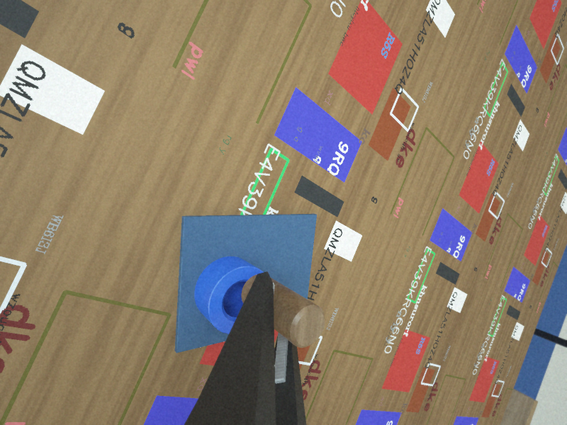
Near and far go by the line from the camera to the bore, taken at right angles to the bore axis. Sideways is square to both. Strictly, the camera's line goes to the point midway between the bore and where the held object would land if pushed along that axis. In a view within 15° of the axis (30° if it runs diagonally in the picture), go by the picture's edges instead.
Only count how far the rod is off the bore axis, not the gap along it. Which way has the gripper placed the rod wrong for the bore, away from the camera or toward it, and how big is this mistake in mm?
Away from the camera, 2.4 mm.
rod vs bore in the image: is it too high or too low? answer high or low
high
